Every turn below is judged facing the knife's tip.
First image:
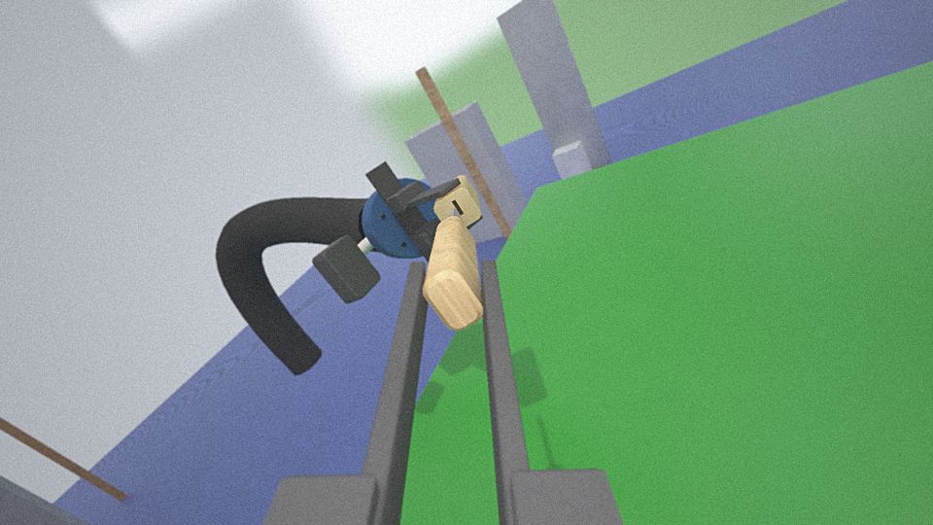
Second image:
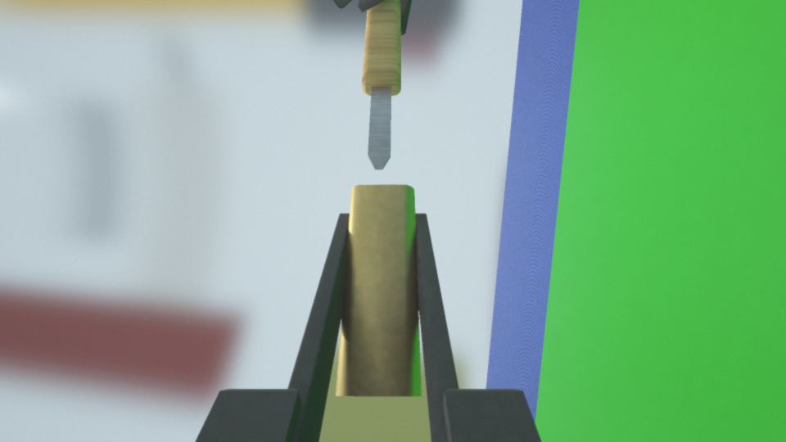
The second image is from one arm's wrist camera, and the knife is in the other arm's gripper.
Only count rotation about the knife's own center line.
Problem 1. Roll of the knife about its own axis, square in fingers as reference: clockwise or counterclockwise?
Clockwise
